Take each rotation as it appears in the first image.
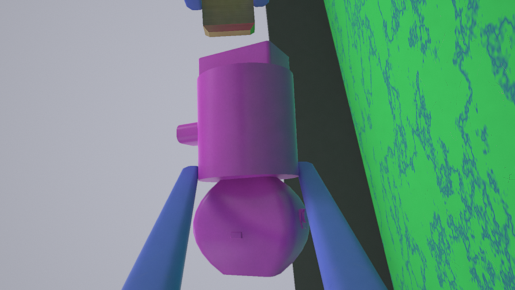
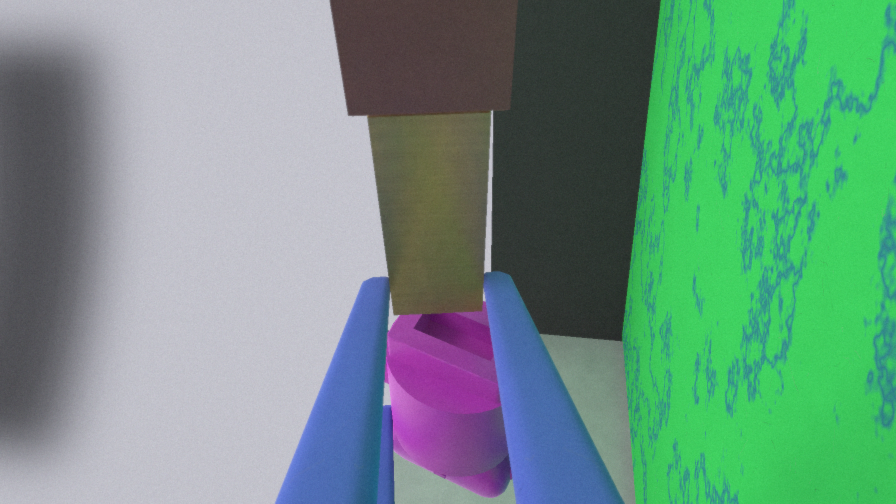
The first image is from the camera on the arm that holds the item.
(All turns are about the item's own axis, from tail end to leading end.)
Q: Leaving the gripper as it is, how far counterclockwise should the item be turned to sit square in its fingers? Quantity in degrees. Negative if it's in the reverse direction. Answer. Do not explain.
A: -29
